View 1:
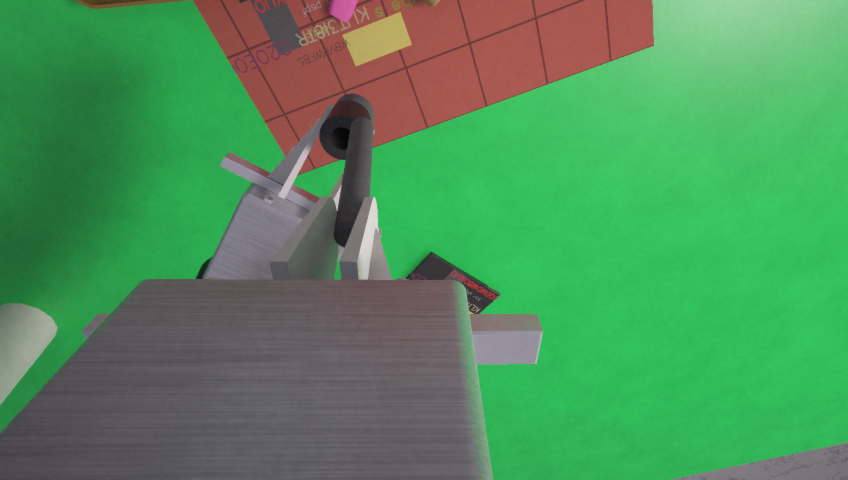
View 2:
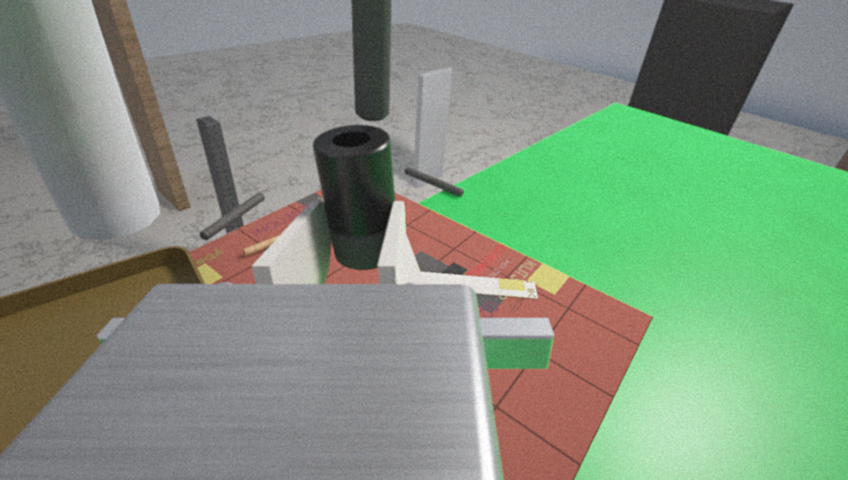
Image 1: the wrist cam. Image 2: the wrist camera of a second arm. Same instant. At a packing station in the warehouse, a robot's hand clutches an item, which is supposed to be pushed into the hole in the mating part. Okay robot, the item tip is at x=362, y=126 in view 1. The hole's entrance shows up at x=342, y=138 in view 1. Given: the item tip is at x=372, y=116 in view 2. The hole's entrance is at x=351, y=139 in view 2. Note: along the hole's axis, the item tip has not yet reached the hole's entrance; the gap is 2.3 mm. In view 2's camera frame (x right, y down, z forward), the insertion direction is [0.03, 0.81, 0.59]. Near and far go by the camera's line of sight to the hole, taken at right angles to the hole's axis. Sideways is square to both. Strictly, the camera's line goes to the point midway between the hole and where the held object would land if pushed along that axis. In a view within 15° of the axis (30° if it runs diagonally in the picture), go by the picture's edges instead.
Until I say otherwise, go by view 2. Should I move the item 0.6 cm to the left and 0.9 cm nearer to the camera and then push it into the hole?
Not yet. Tilt the item's rear end 5° to the left and 3° further from the camera, pivoting on its tip. Then make that move, and slide it straight in.
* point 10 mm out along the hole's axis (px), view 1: x=338, y=146
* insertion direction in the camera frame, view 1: [-0.02, -0.53, 0.85]
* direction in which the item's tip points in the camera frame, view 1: [-0.08, -0.60, 0.80]
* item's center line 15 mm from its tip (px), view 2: x=371, y=62
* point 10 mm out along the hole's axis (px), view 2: x=346, y=102
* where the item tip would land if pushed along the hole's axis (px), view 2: x=373, y=123
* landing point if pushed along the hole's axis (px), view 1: x=363, y=125
